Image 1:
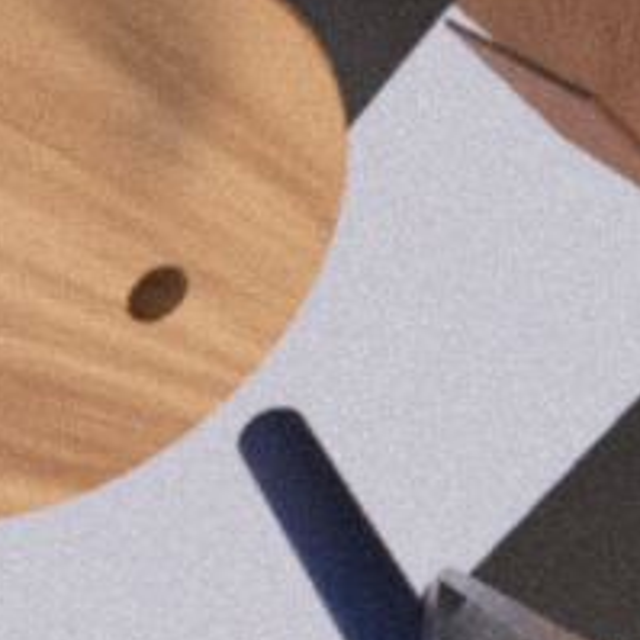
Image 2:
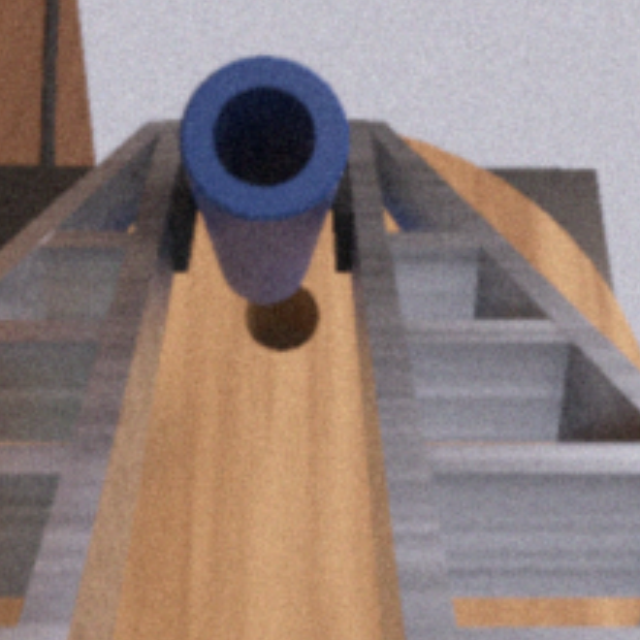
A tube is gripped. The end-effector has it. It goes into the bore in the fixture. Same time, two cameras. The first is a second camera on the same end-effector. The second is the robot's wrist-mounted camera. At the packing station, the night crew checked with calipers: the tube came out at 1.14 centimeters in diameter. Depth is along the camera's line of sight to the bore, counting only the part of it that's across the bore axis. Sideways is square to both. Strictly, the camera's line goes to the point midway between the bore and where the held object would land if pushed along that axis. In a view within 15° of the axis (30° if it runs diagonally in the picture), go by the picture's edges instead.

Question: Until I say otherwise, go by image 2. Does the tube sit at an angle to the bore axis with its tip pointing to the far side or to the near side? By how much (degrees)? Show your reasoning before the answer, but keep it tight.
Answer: If it were straight, the tube would be seen about 23° from end-on
It's seen about 7° from end-on
Its tail end leans 23 - 7 = 16° to the near side, so its tip points to the far side
So: far side, 16°
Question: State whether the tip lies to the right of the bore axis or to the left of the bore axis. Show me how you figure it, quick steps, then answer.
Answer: Tip at [264, 258], bore at [281, 315]
Gap along the axis ≈ 42.7 mm
Pushed straight in, it lands at [267, 363]
Its miss has a component of 15.1 px left
Scale that way ≈ 6.14 px/mm
Offset = 15.1 / 6.14 = 2.5 mm
So: left
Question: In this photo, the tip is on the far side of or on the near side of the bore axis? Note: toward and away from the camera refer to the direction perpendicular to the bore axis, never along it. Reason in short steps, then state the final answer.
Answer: Image 2: tip at [264, 258], bore at [281, 315]
Image 1: tip at [272, 437], bore at [158, 294]
Let g be the gap along the axis, d the offset away from image 2's camera, and s the offset to the right in image 2
s ≈ -2.5 mm
In image 2 it looks 7.1 mm out along the axis: 0.35 g + 0.94 d + 0.02 s = 7.1
In image 1 it looks 27.0 mm out along the axis: 0.76 g + 0.61 d + 0.21 s = 27.0
Solving: g = 42.9 mm, d = -8.4 mm
So: near side
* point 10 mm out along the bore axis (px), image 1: [187, 329]
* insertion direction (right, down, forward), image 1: [-0.57, -0.67, 0.47]
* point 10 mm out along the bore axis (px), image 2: [282, 292]
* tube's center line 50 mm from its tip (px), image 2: [264, 184]
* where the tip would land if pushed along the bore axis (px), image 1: [135, 269]
